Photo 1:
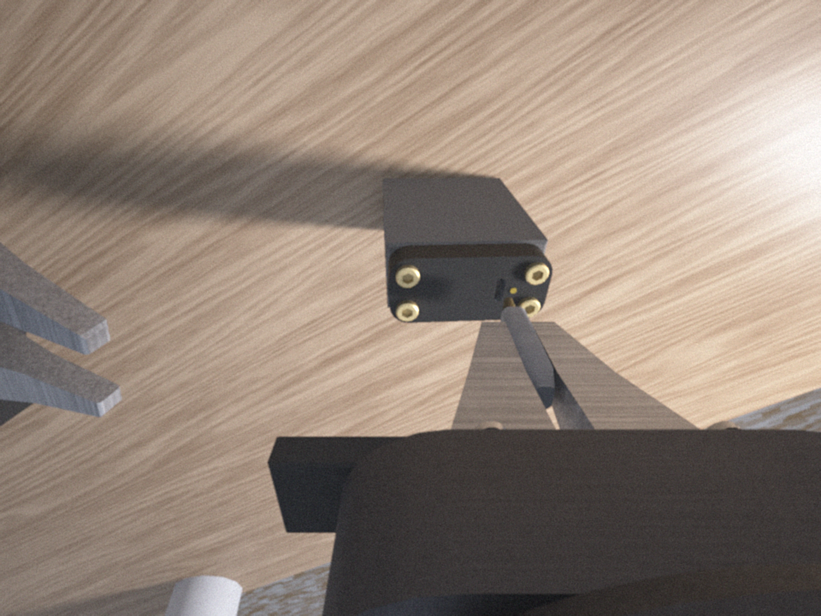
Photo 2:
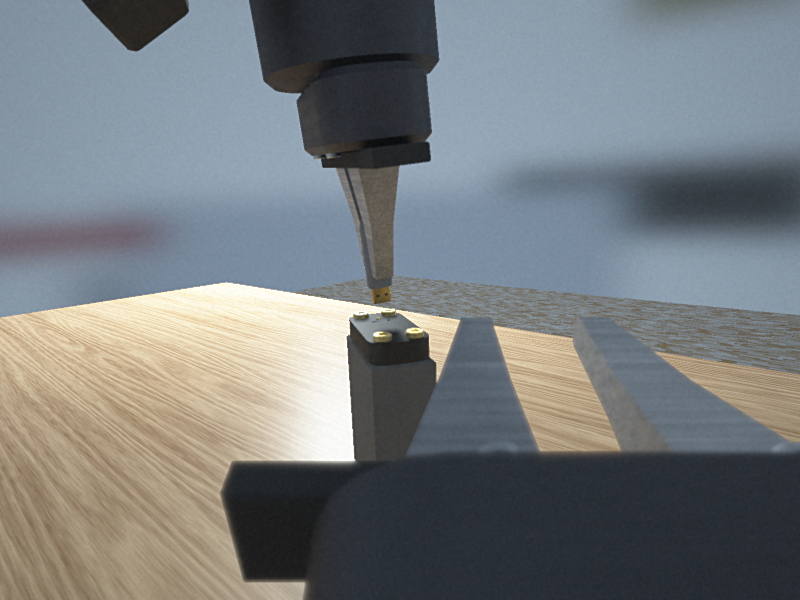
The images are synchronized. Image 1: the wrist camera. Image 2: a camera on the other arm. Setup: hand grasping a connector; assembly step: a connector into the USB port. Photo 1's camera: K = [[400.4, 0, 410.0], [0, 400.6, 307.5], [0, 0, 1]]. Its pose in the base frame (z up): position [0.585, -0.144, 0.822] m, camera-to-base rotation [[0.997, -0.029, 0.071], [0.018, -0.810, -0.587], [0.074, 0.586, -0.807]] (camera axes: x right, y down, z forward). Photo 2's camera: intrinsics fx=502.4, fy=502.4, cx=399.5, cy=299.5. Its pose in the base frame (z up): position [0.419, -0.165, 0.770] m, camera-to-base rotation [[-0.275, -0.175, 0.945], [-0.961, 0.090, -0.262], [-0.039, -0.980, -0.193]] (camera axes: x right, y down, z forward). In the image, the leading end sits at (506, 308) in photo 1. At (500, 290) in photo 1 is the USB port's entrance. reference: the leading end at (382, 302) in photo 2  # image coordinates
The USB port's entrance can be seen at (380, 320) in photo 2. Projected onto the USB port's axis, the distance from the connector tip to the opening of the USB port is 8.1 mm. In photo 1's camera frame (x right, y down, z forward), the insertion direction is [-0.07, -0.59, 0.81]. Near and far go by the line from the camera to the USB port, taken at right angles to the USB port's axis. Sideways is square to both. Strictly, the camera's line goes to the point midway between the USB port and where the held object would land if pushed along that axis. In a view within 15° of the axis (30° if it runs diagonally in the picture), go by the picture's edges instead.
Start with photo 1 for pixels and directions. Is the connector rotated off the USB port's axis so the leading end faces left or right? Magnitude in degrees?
1° right
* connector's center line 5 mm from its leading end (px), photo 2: (380, 290)
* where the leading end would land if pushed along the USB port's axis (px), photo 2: (383, 320)

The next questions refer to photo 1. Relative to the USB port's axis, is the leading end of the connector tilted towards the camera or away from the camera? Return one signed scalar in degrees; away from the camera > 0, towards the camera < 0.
+7

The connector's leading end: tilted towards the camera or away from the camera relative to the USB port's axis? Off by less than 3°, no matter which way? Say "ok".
away
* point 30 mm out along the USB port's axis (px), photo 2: (377, 250)
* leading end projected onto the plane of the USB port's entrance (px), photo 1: (499, 293)

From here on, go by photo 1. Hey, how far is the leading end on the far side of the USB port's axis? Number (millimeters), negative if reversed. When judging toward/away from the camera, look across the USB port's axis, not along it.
+1

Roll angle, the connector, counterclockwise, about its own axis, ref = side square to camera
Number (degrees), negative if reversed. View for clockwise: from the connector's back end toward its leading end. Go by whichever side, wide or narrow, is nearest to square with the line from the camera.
-26
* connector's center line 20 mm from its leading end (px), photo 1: (523, 348)

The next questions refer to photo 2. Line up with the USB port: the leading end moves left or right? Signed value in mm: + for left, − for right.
+1
